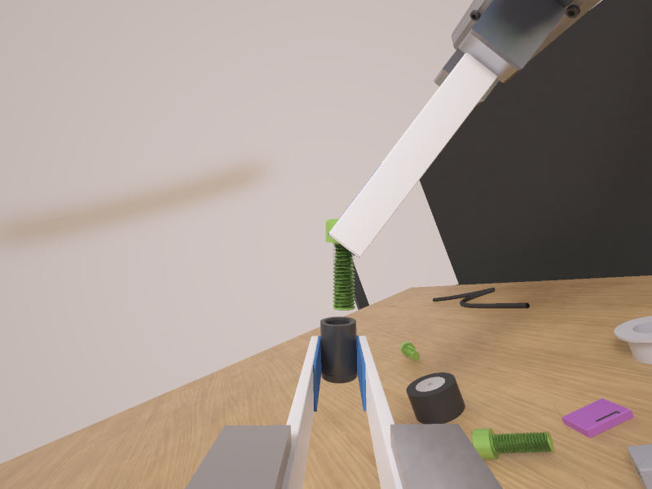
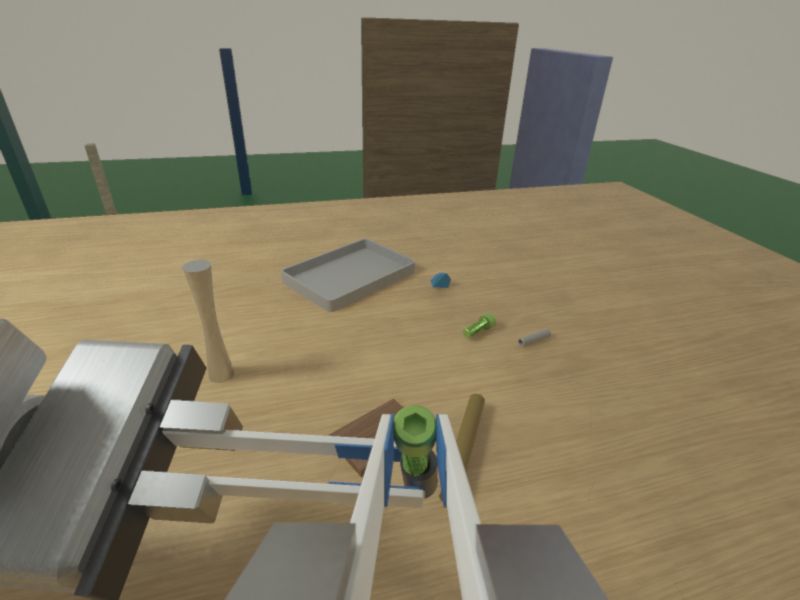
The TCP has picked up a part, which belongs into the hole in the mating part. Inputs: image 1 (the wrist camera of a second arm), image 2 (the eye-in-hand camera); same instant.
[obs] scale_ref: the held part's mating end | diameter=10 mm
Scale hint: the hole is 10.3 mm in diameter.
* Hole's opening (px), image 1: (338, 321)
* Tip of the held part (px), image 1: (344, 308)
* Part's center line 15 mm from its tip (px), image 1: (343, 274)
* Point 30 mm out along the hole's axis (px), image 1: (336, 253)
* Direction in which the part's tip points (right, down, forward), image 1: [0.01, 1.00, 0.02]
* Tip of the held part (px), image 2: (415, 463)
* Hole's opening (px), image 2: (418, 462)
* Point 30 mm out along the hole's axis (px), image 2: (415, 432)
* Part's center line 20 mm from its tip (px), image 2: (415, 445)
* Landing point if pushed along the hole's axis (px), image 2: (415, 468)
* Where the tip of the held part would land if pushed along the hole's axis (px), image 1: (344, 321)
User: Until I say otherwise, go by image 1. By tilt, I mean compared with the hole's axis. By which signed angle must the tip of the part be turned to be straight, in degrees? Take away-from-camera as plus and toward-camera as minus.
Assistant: +3°
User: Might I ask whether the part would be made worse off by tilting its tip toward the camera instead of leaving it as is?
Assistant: Yes
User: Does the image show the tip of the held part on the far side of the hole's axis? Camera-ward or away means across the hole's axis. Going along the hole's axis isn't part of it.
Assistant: No
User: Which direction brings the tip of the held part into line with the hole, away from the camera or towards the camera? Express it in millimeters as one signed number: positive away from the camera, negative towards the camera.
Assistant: 1.0
